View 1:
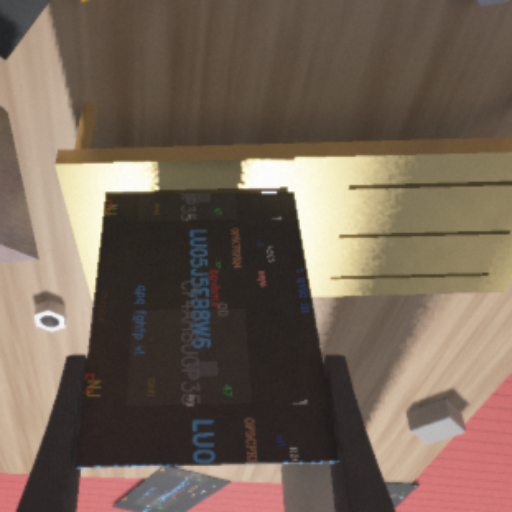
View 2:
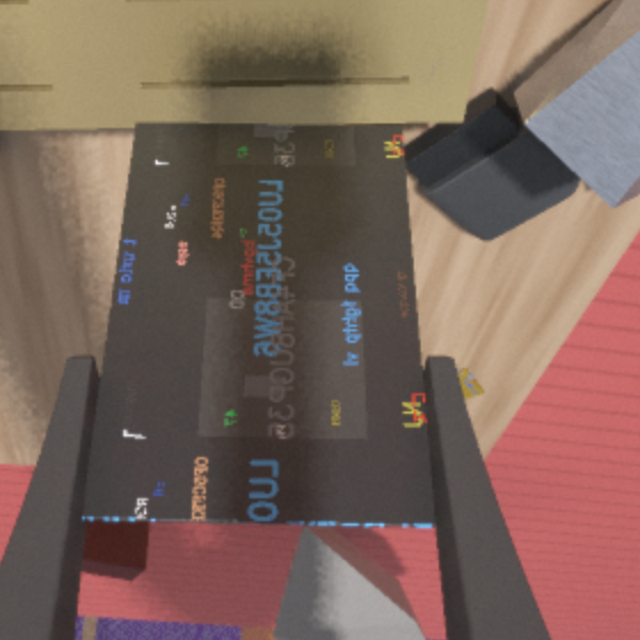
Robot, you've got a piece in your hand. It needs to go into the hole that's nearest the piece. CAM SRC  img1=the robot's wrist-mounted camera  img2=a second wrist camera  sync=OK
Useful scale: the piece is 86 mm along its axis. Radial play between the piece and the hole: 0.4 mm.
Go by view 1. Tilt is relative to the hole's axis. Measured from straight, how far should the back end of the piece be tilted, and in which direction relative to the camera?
2°, away from the camera
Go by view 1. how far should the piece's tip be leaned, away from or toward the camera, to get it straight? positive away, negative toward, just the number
-2°
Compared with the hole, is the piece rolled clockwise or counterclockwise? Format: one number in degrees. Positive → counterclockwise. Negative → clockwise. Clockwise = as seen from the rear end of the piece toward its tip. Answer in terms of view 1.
-2
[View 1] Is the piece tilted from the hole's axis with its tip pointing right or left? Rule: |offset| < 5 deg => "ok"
ok
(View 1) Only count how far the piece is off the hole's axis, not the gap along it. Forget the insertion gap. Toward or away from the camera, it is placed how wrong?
Too much toward the camera
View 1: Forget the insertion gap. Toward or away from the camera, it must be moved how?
Away from the camera
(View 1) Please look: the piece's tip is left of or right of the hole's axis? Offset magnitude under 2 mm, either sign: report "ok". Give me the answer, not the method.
ok
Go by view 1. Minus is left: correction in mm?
-1 mm
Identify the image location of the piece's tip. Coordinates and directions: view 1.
(199, 194)
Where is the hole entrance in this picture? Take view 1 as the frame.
(196, 191)
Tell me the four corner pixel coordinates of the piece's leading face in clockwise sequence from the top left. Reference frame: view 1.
(109, 194), (289, 191), (289, 193), (110, 196)
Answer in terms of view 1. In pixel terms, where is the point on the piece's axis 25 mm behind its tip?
(201, 255)
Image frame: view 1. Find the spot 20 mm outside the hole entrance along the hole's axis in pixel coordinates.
(195, 239)
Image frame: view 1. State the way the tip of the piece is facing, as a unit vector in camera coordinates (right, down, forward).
[-0.02, -0.82, 0.58]
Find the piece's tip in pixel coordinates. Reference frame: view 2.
(268, 125)
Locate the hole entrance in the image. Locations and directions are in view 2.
(274, 83)
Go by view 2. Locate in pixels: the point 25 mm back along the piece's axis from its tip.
(266, 218)
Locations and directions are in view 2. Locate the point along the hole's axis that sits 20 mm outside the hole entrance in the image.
(275, 151)
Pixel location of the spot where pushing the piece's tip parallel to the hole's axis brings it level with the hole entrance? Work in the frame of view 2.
(268, 102)
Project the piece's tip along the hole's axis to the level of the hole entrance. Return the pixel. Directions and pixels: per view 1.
(199, 178)
